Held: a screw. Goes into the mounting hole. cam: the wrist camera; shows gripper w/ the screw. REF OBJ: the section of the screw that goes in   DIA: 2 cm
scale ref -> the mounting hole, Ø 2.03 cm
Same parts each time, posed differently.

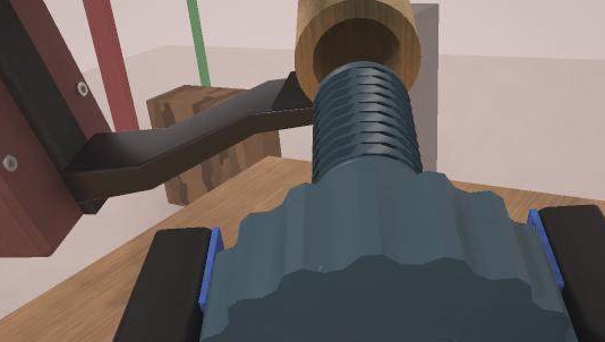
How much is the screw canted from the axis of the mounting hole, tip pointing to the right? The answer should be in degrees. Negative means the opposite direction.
0.0
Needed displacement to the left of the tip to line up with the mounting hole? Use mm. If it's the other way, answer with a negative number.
0.0
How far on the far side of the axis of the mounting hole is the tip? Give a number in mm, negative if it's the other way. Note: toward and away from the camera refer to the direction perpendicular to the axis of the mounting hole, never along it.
0.0
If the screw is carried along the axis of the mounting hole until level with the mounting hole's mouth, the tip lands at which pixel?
(357, 62)
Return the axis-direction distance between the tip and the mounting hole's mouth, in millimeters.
18.1

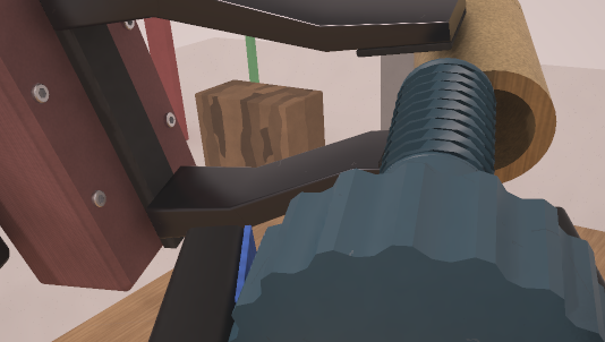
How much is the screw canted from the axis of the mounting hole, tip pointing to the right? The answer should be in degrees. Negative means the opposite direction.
6.6
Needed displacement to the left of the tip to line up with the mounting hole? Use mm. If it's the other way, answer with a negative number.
-6.9
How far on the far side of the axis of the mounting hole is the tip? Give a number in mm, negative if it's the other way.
-9.9
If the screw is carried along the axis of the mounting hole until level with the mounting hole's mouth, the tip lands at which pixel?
(445, 98)
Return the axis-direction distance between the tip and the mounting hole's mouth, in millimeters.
1.2

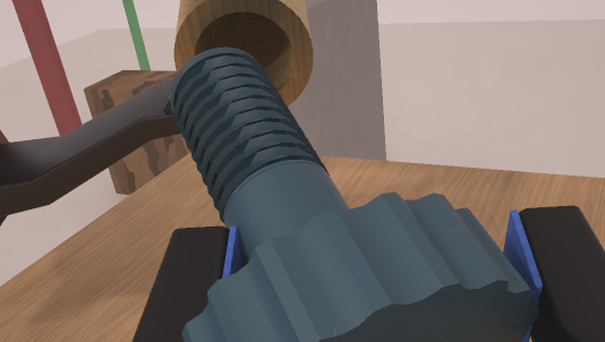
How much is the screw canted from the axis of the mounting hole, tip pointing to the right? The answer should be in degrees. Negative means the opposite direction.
-19.2
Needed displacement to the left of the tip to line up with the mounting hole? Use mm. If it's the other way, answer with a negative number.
-5.4
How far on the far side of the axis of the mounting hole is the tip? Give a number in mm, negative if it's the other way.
1.2
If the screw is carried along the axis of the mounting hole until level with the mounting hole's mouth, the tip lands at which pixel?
(218, 64)
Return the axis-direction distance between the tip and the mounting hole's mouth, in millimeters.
9.8

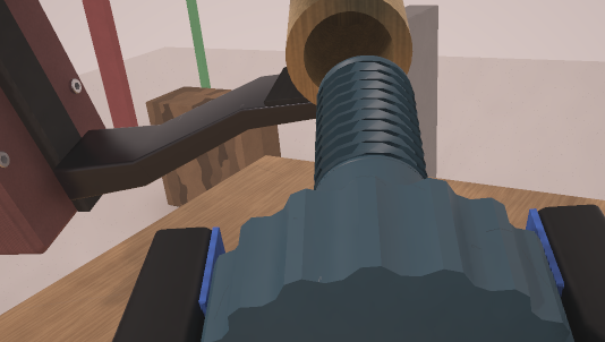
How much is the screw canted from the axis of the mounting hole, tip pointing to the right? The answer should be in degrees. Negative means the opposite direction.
0.8
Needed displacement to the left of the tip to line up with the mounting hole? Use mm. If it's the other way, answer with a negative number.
2.7
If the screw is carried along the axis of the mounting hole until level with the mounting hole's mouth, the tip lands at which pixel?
(360, 55)
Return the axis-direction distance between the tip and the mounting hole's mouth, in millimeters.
18.5

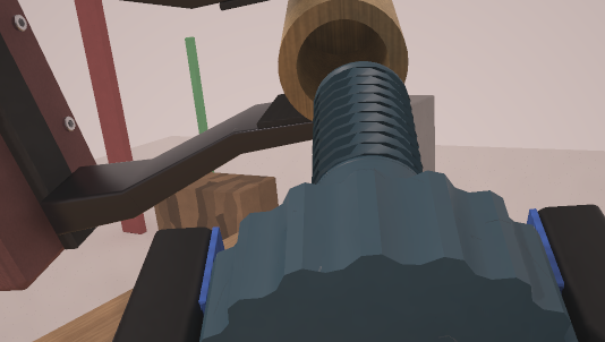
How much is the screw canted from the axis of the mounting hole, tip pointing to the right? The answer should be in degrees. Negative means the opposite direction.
0.8
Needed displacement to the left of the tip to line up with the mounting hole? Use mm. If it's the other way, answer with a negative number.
3.1
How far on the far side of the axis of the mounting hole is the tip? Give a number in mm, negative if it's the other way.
3.4
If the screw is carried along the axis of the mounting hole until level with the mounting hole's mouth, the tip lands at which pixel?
(358, 81)
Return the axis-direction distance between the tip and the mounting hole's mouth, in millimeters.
12.9

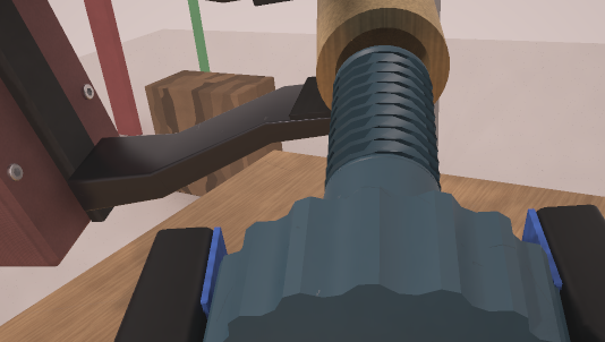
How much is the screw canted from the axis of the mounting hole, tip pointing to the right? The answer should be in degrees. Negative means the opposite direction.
4.2
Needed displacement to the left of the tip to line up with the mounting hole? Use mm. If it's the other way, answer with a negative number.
-0.5
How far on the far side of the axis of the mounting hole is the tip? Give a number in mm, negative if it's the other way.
-2.6
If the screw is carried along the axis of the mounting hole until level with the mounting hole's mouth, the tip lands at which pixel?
(378, 62)
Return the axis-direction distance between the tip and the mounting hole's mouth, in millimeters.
10.1

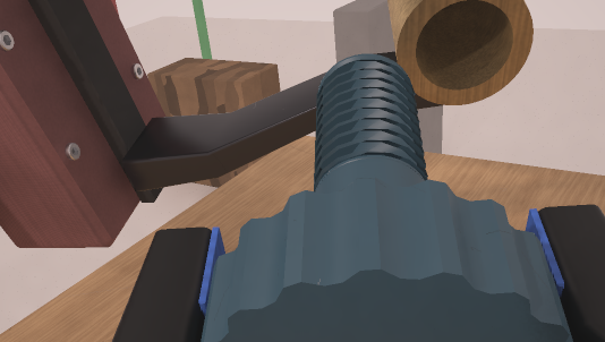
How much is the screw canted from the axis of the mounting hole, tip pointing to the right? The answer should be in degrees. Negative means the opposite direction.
0.8
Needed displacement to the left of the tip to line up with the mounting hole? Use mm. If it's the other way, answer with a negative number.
-21.6
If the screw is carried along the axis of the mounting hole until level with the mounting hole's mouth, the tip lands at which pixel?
(361, 63)
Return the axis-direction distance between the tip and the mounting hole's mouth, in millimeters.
13.1

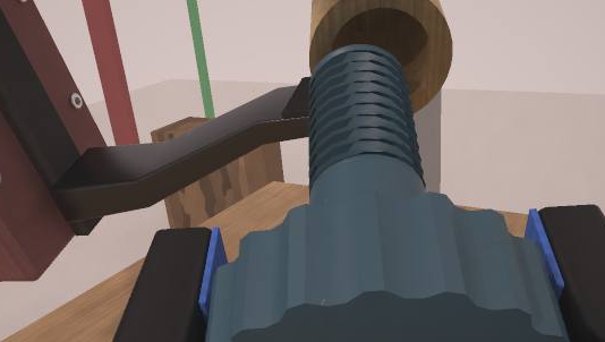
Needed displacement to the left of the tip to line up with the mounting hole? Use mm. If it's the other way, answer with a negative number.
-5.1
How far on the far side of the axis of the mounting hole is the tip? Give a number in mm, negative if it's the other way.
3.4
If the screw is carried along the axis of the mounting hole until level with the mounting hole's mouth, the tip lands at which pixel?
(356, 79)
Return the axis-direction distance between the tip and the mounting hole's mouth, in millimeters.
3.1
